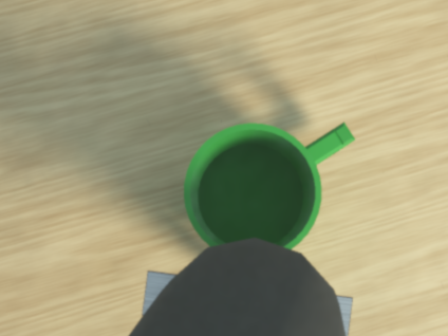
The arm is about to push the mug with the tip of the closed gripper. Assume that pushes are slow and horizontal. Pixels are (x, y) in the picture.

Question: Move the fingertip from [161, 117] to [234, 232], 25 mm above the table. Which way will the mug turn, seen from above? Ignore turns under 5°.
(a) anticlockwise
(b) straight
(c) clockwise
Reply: a
